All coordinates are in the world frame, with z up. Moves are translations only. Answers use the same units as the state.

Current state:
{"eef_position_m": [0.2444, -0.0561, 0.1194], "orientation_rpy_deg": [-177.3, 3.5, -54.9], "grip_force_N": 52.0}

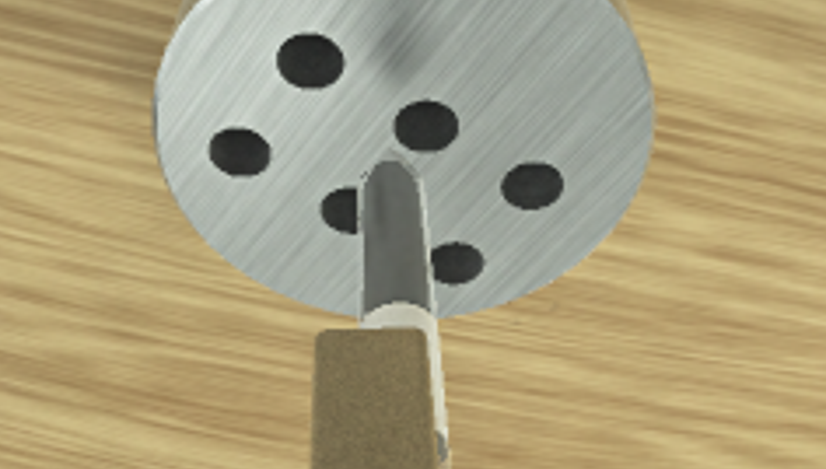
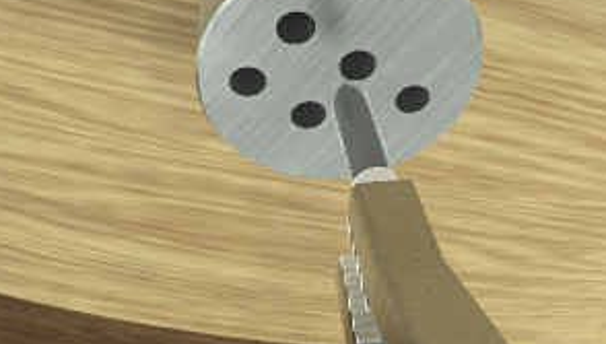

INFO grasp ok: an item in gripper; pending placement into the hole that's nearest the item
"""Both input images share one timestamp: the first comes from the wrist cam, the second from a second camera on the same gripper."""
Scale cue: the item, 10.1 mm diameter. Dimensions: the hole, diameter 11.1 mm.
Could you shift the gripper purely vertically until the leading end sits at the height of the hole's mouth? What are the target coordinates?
[0.2444, -0.0561, 0.1090]
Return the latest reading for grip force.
52.0 N
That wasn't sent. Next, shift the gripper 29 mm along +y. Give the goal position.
[0.2444, -0.0271, 0.1194]
